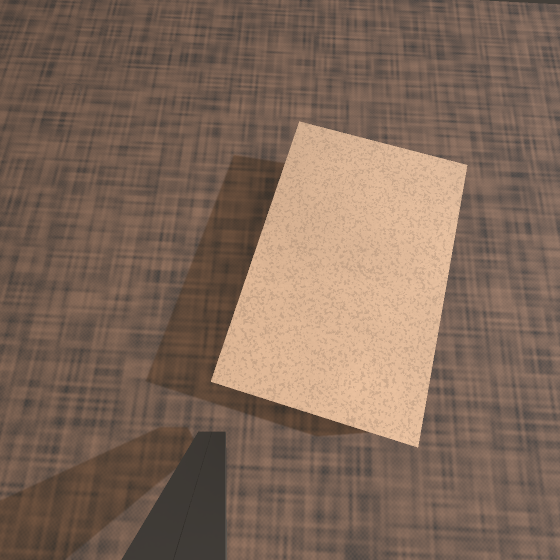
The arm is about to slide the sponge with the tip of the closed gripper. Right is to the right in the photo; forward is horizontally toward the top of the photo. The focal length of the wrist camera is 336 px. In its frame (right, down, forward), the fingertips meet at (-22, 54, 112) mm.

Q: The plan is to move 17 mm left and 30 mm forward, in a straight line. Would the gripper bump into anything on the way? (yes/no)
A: no

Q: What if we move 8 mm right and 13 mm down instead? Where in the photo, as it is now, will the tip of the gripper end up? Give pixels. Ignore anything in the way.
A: (240, 434)
